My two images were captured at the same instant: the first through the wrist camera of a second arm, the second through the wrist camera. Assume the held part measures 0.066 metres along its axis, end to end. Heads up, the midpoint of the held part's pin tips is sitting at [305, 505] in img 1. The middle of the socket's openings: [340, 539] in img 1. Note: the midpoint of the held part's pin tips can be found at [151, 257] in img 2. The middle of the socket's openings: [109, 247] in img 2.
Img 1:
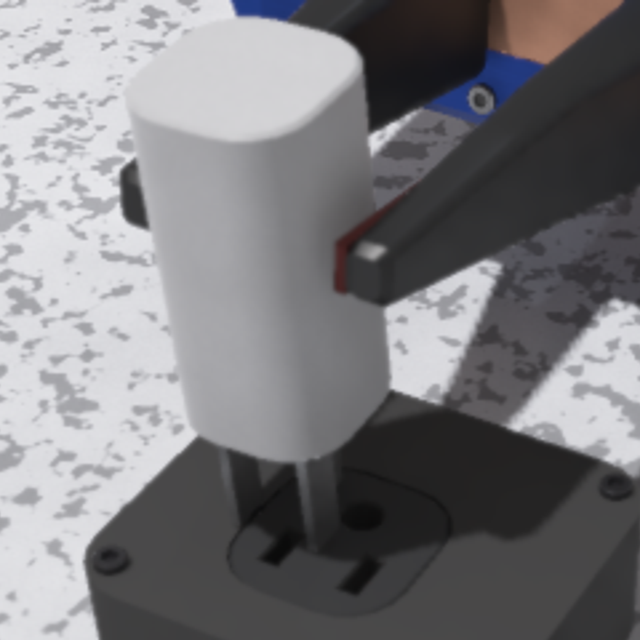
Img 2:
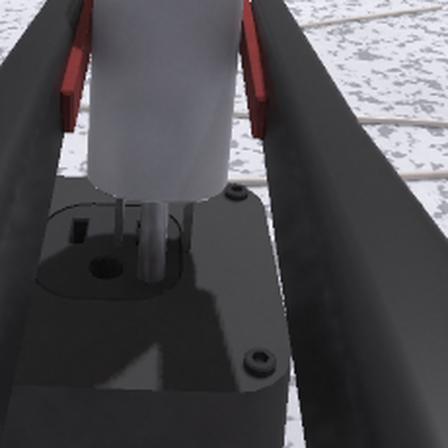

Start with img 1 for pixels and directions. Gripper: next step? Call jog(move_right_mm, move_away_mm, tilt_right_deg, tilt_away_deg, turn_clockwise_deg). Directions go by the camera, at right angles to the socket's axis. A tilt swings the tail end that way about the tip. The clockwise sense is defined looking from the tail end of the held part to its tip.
jog(4.7, -7.2, 2, 0, 0)
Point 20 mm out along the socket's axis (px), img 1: [332, 424]
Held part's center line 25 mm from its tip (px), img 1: [284, 360]
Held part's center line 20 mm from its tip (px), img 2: [157, 157]
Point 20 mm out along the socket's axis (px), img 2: [110, 151]
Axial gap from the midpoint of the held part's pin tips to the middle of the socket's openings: 0.6 mm
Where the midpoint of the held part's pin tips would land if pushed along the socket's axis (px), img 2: [151, 260]
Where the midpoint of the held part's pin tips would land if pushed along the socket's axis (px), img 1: [305, 508]
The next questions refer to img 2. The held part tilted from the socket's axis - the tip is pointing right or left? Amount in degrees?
2° left
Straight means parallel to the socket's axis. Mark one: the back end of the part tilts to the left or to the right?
right
